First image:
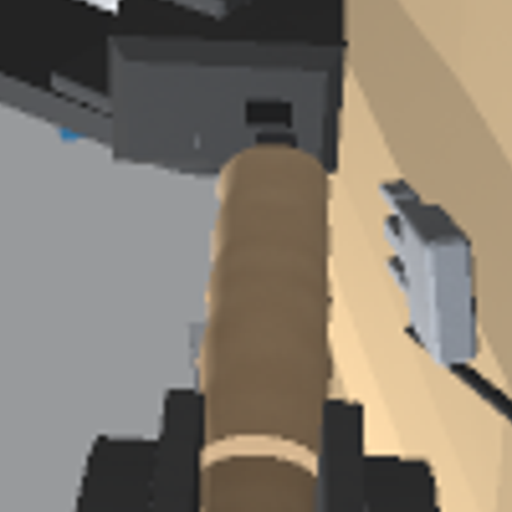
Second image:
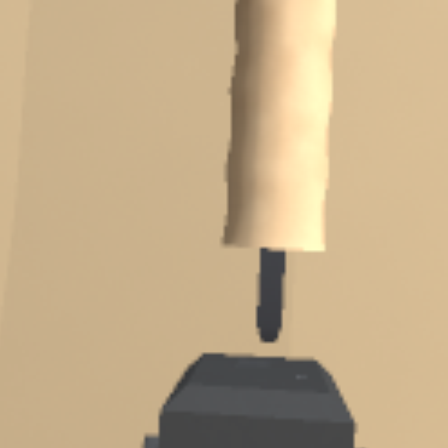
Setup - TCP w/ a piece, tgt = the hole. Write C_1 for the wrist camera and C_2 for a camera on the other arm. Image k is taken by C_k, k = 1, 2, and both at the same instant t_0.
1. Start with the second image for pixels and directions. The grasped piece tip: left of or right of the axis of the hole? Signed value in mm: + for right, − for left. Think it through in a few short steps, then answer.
Tip at (268, 340), hole at (253, 363)
Gap along the axis ≈ 2.1 mm
Pushed straight in, it lands at (267, 362)
Its miss has a component of 13.5 px right
Scale that way ≈ 10.79 px/mm
Offset = 13.5 / 10.79 = 1.3 mm
Answer: 1.3

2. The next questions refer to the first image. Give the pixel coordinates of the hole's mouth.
(269, 113)

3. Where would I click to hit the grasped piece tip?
(276, 136)

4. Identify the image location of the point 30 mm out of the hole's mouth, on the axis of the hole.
(256, 330)

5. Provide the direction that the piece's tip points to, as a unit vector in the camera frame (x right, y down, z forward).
[0.09, -0.53, 0.85]

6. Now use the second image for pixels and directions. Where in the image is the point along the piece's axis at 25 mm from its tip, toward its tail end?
(282, 71)

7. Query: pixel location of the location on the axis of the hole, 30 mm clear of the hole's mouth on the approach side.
(270, 37)

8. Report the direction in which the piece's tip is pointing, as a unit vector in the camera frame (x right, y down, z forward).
[-0.05, 1.00, -0.01]

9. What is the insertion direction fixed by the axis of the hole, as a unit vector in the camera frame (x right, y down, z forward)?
[-0.05, 1.00, -0.01]

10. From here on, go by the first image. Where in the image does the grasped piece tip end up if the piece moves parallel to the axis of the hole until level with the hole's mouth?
(277, 124)

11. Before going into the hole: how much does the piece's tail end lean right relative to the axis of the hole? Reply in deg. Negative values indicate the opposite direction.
0

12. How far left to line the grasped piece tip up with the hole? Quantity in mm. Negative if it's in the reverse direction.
0.8
